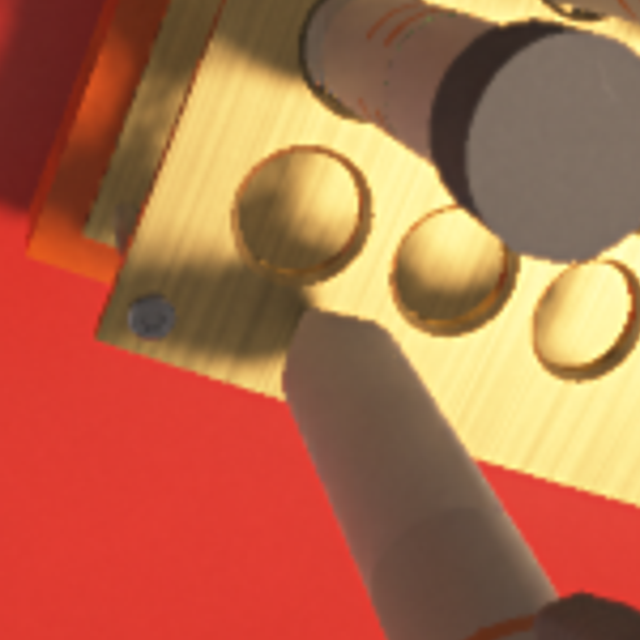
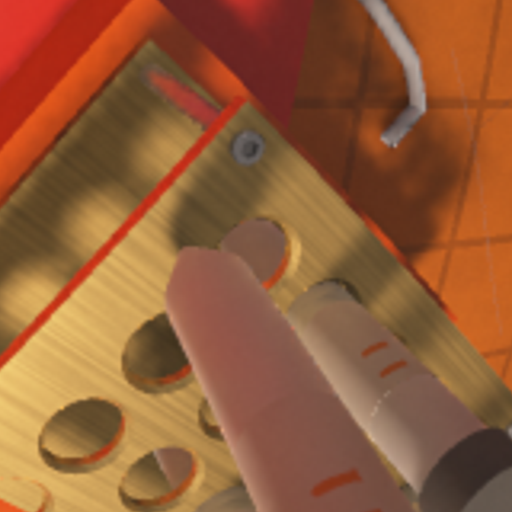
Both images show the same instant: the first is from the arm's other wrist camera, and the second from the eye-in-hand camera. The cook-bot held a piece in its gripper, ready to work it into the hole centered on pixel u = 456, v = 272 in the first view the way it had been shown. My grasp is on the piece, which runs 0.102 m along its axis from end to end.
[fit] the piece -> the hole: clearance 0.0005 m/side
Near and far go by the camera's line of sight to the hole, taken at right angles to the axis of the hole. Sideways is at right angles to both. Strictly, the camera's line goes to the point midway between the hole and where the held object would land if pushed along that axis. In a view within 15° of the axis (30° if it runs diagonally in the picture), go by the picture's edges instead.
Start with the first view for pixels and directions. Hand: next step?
Tilt the piece's rear end 2° left and 7° up in the image, pivoting on its tip. Shift the piece 18.8 mm right and 6.0 mm up in the image. Then slide it straight in.
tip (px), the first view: (314, 320)
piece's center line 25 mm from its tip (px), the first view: (370, 425)
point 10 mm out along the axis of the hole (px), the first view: (483, 297)
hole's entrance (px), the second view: (169, 352)
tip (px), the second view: (188, 255)
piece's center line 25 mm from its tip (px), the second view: (232, 332)
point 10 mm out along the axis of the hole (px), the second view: (190, 384)
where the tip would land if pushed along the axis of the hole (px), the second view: (187, 254)
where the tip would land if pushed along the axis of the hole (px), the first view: (314, 319)

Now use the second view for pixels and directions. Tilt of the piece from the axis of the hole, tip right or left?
right
